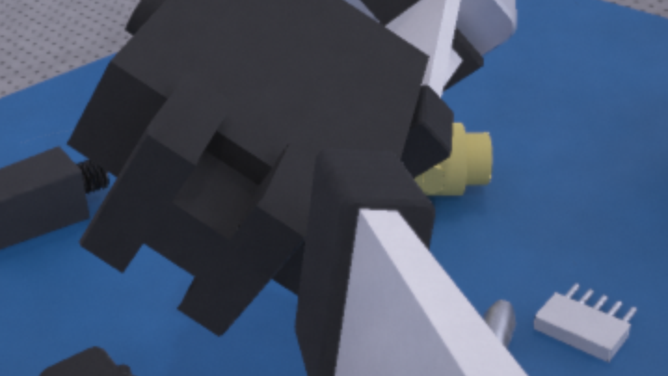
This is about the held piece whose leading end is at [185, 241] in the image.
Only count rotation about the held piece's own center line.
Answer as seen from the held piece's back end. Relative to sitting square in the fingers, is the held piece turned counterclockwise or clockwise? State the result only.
Clockwise

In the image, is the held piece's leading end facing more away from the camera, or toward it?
Toward
